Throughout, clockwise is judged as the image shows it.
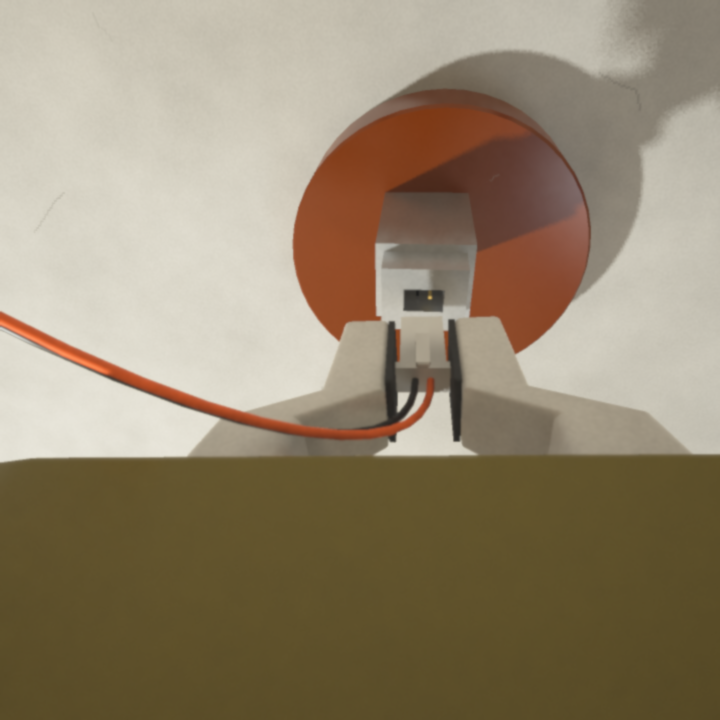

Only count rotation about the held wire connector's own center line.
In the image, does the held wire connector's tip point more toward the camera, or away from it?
away

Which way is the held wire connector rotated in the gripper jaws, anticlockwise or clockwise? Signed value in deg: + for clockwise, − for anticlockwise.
1
